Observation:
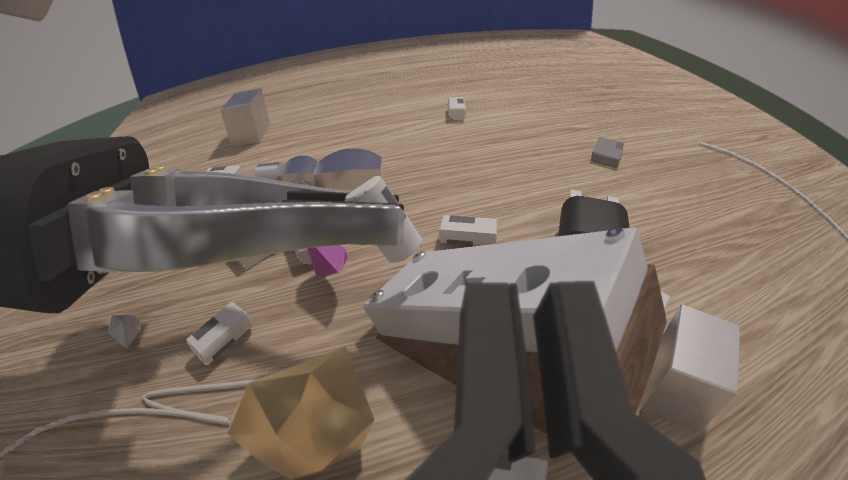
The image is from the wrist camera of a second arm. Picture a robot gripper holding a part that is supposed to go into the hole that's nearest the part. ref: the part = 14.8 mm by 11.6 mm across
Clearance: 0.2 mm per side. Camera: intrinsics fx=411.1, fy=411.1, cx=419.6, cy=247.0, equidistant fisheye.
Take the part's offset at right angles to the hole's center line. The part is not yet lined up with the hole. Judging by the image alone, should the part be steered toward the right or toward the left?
Toward the left
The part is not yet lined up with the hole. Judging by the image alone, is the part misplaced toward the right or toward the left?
Toward the right
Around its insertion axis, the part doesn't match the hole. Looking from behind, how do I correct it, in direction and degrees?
Counter-clockwise by 39°
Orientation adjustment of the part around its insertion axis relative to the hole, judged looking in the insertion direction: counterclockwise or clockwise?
counterclockwise
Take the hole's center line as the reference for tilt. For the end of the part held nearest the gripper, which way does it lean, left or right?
left
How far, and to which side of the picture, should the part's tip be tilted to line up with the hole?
5° to the left
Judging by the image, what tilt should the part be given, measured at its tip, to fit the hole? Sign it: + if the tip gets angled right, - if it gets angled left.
-5°
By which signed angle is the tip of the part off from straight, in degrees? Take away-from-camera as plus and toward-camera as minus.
+4°
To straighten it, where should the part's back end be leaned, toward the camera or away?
It should be leaned away from the camera.
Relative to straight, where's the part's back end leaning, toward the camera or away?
It's leaning toward the camera.
